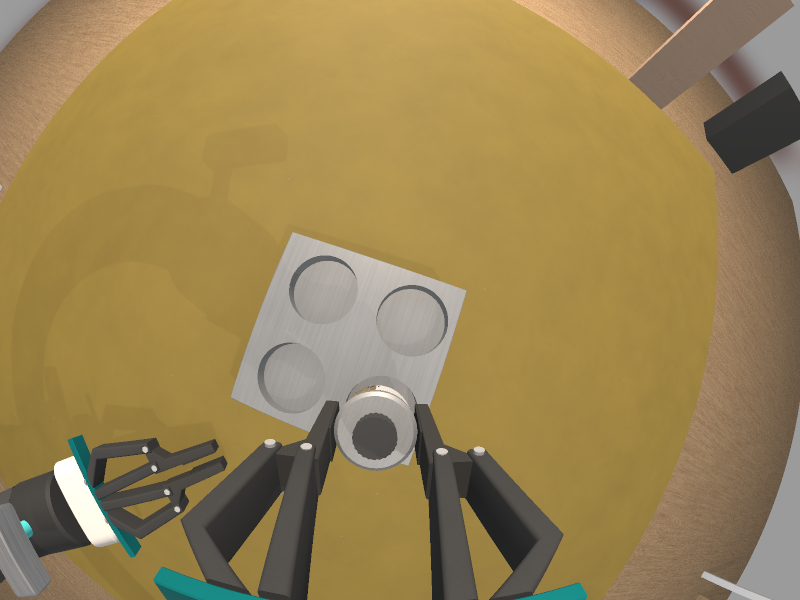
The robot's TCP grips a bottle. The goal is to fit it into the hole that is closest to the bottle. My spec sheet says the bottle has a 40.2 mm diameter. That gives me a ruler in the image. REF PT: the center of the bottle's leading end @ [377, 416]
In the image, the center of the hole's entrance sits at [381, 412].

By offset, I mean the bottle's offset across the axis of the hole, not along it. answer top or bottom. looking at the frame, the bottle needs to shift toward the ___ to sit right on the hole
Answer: top

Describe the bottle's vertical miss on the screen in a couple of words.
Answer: Too far down

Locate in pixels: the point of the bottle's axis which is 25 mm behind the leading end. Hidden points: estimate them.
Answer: [376, 423]

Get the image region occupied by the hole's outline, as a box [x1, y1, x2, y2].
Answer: [344, 375, 417, 446]

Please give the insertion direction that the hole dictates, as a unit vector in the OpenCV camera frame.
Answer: [-0.05, 0.18, 0.98]

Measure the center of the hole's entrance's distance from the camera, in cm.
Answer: 21.1 cm

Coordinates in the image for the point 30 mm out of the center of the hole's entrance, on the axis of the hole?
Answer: [380, 420]

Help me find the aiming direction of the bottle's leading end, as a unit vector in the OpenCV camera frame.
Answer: [-0.05, 0.19, 0.98]

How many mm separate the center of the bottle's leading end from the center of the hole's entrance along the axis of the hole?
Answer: Can't tell exactly from nearly end-on: about 0 to 16 mm. A look from the side would settle it.

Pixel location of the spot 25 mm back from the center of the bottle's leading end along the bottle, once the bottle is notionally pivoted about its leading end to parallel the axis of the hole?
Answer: [376, 423]

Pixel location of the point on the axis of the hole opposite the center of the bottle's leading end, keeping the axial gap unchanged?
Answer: [381, 413]

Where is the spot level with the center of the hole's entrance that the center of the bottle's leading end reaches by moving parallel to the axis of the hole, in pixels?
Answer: [377, 414]
